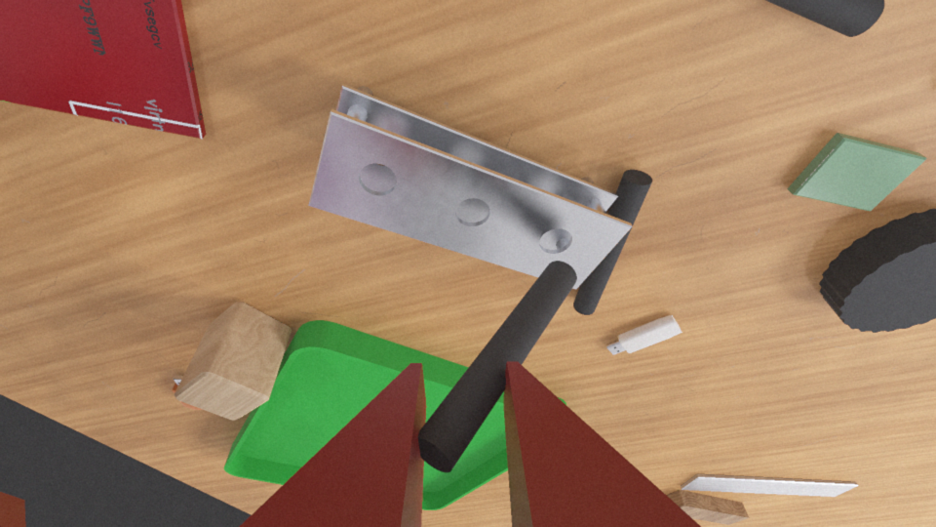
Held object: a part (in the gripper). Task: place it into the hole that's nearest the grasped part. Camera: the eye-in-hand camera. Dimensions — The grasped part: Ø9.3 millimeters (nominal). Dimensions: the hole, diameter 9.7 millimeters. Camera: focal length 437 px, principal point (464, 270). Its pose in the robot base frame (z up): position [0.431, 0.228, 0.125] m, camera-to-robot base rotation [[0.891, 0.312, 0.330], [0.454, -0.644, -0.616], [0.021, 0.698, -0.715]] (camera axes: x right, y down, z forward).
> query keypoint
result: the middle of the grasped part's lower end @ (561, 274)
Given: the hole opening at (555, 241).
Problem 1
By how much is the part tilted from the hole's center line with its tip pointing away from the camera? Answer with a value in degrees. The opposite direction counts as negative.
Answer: +17
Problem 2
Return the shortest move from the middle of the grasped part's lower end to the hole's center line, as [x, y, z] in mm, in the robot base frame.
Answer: [-2.1, 3.2, 0.0]
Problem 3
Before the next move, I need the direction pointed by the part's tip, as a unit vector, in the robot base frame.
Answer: [0.53, 0.18, -0.83]
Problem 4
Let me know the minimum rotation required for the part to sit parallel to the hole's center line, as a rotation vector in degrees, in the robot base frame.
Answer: [-11, 32, 0]
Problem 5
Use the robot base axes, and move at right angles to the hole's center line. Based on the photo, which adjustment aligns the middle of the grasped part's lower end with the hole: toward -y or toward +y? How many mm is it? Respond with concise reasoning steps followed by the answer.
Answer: Move to the right ≈ 0.8 mm, along [0.70, 0.72, 0.00]
Move further from the camera ≈ -3.8 mm, along [0.72, -0.70, 0.00]
y: 0.8 × 0.72 + -3.8 × -0.7 = 3.2 mm
Final answer: 3.2 mm +y
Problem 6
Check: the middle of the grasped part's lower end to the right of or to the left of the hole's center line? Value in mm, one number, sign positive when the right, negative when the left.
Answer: -0.8
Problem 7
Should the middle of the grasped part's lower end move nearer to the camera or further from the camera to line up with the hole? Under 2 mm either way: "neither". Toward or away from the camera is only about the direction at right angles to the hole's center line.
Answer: Nearer
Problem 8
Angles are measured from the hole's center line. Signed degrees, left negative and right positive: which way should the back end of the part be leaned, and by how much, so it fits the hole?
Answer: +30°
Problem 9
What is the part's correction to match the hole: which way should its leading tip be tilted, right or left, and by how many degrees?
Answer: Left, 30 degrees
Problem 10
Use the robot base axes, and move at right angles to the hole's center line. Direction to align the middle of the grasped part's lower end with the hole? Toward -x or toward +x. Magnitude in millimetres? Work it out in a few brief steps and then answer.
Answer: Move to the right ≈ 0.8 mm, along [0.70, 0.72, 0.00]
Move further from the camera ≈ -3.8 mm, along [0.72, -0.70, 0.00]
x: 0.8 × 0.7 + -3.8 × 0.72 = -2.2 mm
Final answer: 2.2 mm -x
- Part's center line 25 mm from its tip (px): (522, 329)
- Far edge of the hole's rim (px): (558, 253)
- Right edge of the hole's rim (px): (572, 237)
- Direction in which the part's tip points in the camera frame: [0.53, -0.53, 0.66]
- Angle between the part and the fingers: 33 deg
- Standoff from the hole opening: 10.0 mm
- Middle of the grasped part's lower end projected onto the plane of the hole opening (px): (555, 251)
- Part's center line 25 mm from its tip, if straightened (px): (579, 346)
